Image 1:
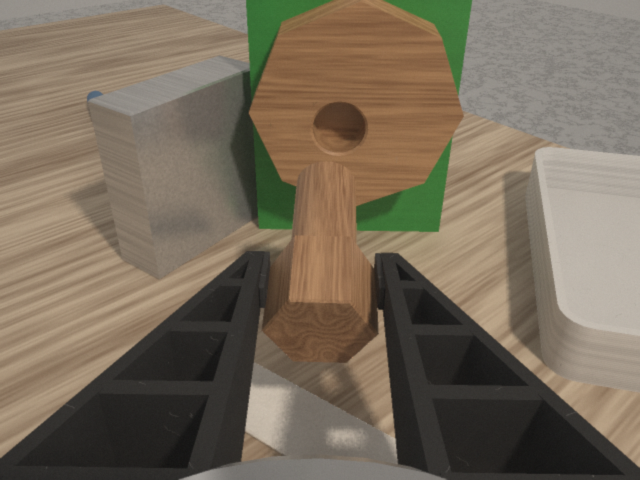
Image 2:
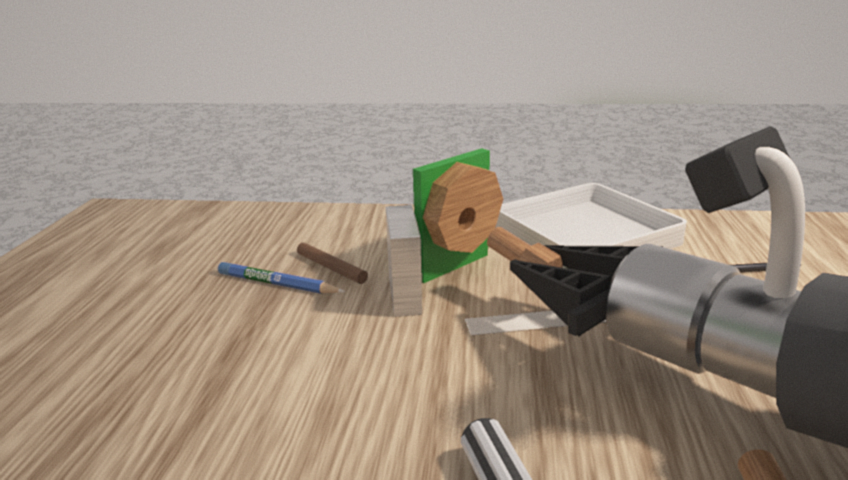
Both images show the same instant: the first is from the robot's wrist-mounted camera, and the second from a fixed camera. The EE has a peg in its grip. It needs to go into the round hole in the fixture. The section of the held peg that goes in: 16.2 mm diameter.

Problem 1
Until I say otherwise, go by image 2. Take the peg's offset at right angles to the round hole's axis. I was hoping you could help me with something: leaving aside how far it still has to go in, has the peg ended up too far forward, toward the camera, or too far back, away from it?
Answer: forward

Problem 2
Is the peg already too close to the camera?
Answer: Yes

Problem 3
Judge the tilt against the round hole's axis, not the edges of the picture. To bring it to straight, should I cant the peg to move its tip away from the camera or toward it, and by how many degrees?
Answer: Tip away from the camera, 5°

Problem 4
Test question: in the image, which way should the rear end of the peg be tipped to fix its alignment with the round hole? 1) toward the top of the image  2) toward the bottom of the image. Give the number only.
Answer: 1

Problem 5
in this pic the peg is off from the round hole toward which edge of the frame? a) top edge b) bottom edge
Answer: b

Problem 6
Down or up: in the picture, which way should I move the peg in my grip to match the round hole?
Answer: up
